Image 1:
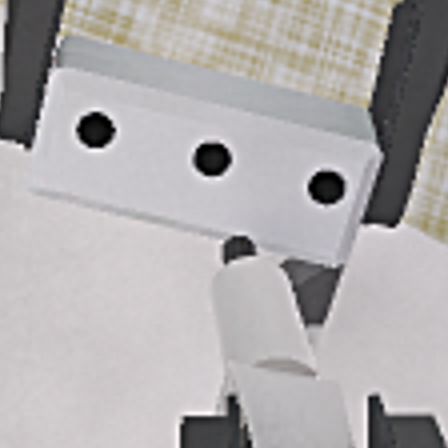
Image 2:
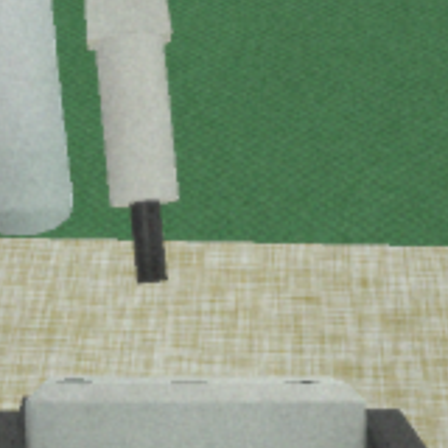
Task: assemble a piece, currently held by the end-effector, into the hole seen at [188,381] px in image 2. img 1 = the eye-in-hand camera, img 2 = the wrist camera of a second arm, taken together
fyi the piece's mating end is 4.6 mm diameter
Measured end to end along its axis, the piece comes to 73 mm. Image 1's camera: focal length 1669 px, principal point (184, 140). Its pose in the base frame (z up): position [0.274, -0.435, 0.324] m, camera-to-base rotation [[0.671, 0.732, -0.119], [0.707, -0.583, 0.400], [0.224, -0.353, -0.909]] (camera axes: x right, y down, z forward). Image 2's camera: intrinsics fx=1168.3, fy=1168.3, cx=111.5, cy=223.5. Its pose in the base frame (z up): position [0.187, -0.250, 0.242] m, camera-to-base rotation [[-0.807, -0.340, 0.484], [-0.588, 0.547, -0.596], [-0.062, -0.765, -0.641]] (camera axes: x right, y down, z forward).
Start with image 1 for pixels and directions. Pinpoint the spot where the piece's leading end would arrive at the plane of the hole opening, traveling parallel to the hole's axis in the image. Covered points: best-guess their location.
(235, 207)
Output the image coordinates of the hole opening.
(212, 159)
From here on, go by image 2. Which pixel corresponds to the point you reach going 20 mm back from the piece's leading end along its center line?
(139, 149)
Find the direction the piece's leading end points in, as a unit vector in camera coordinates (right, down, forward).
[0.09, 0.99, -0.07]
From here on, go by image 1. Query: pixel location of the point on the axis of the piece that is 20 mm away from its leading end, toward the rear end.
(258, 325)
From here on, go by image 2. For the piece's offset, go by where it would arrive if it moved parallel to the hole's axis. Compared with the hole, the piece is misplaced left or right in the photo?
Left
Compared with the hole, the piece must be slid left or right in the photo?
Right
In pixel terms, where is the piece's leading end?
(152, 282)
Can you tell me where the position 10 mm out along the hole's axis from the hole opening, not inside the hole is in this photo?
(188, 310)
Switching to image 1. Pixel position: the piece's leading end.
(238, 250)
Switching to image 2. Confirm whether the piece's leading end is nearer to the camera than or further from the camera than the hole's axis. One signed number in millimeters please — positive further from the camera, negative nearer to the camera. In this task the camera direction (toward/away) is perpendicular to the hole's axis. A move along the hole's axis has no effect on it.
6
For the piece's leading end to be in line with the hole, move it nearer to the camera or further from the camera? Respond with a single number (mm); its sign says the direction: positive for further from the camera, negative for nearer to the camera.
-6
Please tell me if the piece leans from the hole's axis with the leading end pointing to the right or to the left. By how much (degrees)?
5 deg right
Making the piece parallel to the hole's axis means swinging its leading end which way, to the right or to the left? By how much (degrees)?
5 deg left
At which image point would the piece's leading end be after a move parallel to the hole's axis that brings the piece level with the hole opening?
(152, 378)
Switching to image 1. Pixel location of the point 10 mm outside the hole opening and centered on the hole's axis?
(213, 187)
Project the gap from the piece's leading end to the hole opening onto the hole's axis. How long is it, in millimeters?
14 mm
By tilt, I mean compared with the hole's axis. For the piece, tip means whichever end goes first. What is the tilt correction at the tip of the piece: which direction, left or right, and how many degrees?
Right, 5°
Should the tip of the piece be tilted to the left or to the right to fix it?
The tip should be tilted to the right.
